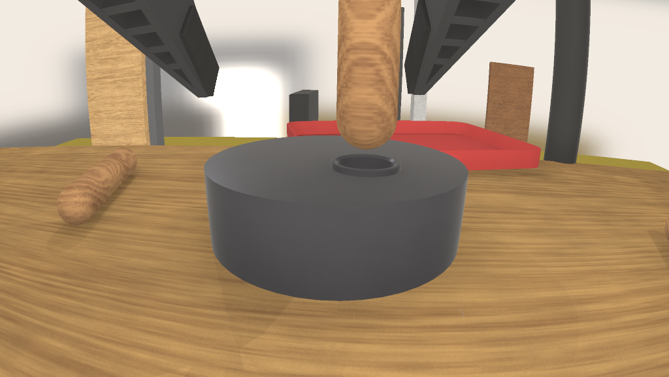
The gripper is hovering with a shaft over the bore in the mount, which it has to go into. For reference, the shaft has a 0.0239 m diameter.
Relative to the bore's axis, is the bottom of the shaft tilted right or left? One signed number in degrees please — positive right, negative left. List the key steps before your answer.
Bottom at (365, 148)
50 mm back along its center line: (369, 21)
If it were straight, that would be at (369, 21)
The difference has a component of 0.0 px right
At about 2.62 px/mm, that's 0.0 / 2.62 = 0.0 mm
Its top leans asin(0.0 / 50) = 0° that way
Answer: 0

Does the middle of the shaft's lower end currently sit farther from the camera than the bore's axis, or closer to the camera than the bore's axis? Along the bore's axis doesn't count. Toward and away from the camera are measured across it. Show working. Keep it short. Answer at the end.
Bottom at (365, 148), bore at (365, 161)
Gap along the axis ≈ 9.4 mm
Pushed straight in, it lands at (364, 170)
Its miss has a component of 9.8 px closer to the camera
Scale that way ≈ 0.59 px/mm
Offset = 9.8 / 0.59 = 16.6 mm
Answer: Closer
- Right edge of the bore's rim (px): (394, 162)
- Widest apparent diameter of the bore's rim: 57 px
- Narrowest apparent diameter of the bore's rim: 14 px
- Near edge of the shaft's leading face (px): (365, 149)
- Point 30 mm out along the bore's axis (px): (368, 93)
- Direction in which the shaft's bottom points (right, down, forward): [-0.02, 0.95, 0.31]
